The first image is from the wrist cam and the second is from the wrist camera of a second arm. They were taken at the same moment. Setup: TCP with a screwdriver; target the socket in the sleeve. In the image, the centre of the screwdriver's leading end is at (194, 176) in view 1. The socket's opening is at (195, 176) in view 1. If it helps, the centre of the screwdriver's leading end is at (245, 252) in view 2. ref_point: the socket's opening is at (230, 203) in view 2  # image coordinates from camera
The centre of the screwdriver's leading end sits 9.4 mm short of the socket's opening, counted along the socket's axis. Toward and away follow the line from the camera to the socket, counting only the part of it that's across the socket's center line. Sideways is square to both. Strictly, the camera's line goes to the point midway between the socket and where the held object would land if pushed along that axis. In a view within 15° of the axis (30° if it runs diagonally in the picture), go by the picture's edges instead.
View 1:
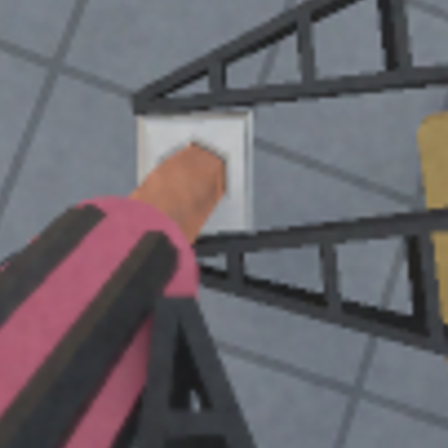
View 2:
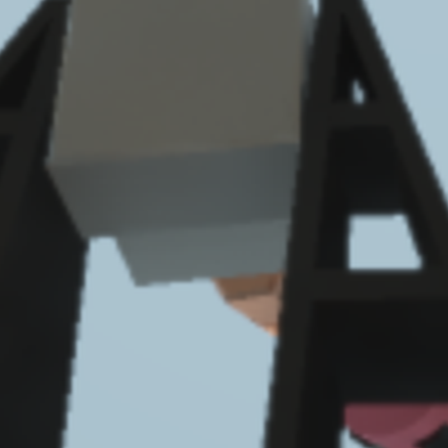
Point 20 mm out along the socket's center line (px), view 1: (193, 179)
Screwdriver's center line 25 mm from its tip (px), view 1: (156, 225)
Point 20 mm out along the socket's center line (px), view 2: (263, 302)
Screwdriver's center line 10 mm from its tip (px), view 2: (281, 279)
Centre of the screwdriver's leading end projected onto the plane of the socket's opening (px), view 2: (229, 203)
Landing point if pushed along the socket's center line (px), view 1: (194, 175)

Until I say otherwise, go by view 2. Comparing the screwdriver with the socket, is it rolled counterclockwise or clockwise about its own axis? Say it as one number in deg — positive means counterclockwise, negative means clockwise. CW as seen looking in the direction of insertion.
0

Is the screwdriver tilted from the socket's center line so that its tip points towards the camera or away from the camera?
Towards

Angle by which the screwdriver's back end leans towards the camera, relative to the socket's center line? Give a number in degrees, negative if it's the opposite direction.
-5

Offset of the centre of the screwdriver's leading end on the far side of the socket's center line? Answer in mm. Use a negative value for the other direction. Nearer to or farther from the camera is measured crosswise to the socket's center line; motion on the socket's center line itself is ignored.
0

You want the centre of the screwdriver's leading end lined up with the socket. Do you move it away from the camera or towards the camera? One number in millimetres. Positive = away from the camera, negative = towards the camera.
0

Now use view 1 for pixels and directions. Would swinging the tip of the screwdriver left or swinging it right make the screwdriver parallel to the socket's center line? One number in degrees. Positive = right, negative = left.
-9

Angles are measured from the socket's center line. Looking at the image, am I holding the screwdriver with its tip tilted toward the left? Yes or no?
No

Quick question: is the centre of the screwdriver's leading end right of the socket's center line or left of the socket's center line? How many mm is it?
0 mm
